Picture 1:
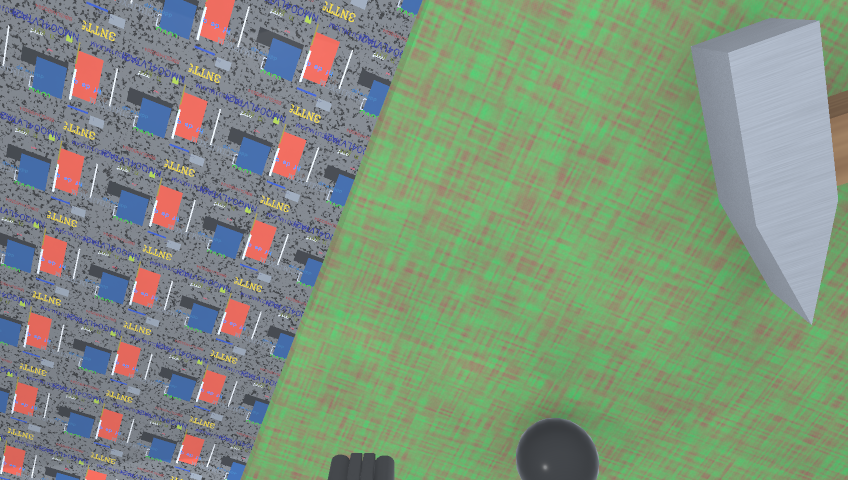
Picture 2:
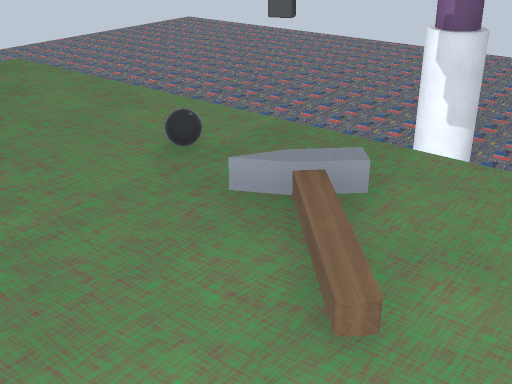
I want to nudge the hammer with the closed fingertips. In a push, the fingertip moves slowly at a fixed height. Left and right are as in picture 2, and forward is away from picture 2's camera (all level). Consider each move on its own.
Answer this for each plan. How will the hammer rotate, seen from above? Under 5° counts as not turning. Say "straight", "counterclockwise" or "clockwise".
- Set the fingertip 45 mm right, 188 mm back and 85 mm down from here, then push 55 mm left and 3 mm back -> clockwise
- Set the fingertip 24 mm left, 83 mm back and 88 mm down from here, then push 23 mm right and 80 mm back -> counterclockwise
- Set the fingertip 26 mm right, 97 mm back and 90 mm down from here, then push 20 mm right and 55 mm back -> clockwise
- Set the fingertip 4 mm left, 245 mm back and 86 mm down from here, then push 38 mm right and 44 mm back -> counterclockwise
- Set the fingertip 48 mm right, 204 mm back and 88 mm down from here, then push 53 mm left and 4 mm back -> clockwise
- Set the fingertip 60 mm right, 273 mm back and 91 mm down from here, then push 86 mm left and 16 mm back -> clockwise
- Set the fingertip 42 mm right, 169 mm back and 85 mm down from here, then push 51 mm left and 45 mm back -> clockwise
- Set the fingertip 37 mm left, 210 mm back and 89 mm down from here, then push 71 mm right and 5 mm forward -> counterclockwise
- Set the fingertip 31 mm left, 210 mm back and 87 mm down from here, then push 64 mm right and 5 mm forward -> counterclockwise
